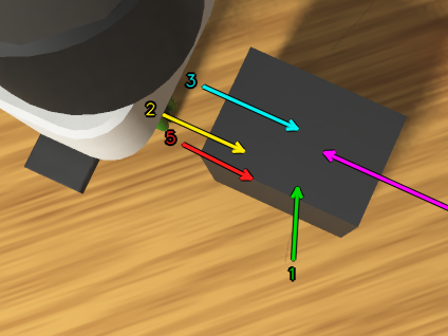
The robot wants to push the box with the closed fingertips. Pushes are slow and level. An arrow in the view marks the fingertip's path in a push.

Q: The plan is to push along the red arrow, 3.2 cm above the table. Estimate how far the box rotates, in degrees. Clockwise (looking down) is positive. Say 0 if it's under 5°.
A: -14
